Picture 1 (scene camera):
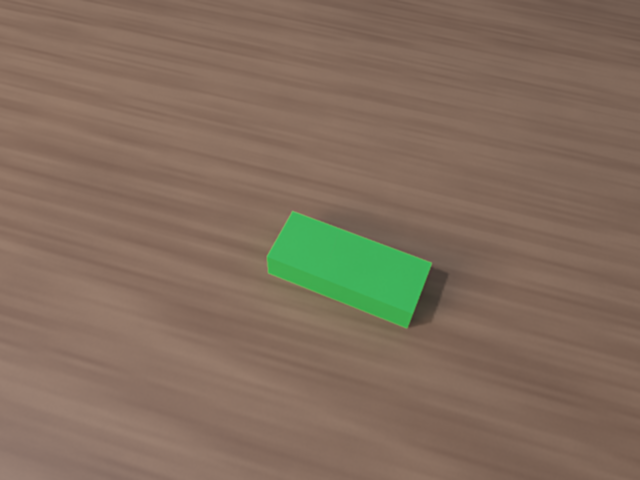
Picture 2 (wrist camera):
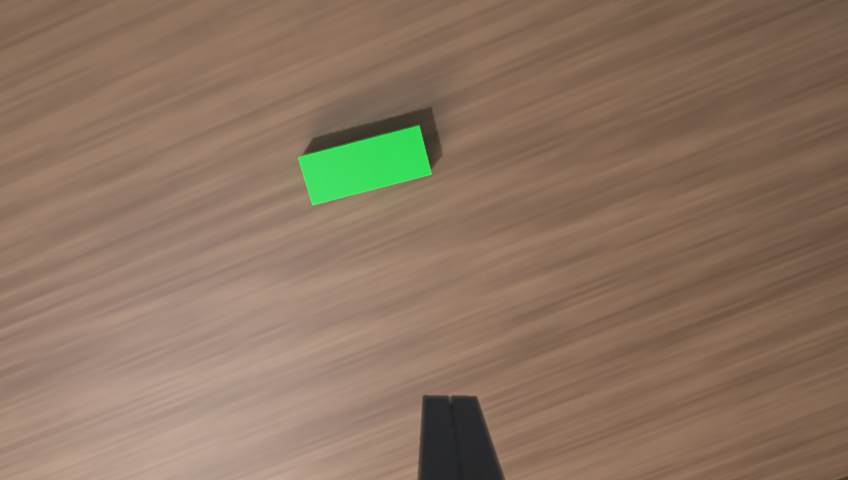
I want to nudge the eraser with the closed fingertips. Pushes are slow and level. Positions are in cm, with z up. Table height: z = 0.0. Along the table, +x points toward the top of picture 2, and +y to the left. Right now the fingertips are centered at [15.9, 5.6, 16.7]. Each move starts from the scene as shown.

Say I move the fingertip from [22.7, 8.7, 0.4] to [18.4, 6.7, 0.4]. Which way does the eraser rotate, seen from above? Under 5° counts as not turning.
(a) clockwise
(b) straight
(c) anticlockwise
a

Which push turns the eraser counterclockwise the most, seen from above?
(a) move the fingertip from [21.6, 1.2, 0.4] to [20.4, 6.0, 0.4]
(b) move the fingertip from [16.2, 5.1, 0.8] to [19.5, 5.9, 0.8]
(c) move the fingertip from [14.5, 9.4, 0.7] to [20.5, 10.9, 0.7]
(b)

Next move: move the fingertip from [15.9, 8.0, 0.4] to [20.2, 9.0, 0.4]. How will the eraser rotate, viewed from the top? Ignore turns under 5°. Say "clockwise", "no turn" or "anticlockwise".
clockwise

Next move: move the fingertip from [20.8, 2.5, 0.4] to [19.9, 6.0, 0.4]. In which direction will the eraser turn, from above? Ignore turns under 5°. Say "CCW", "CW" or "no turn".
no turn

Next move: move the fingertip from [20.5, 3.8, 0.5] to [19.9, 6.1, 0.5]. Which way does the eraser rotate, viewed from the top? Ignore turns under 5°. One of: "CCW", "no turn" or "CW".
no turn

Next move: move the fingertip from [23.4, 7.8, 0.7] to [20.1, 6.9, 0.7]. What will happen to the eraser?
It slides, and turns clockwise by about 25° (seen from above).

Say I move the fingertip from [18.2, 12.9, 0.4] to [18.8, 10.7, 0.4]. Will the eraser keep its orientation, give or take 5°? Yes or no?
Yes

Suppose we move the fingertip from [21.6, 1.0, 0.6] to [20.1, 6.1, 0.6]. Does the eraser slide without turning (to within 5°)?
Yes.

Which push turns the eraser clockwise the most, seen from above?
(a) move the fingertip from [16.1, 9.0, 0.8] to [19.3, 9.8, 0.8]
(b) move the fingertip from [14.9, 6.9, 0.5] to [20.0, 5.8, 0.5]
(a)
